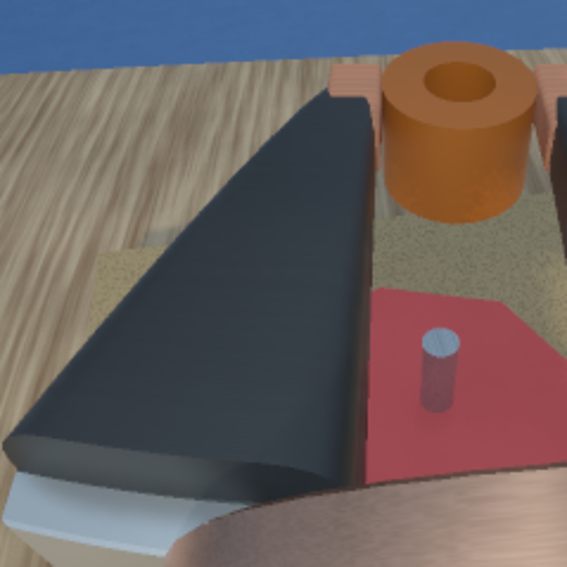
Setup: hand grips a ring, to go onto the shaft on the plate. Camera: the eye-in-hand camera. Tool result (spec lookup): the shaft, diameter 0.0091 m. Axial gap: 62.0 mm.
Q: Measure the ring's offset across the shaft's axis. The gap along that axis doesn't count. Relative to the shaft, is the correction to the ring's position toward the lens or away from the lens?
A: Away from the lens
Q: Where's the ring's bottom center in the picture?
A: (454, 174)
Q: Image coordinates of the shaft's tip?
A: (440, 342)
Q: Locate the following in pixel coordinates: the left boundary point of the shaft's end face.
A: (422, 340)
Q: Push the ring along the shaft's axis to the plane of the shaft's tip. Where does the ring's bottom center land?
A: (440, 379)
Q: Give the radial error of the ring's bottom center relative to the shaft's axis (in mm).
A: 11.4
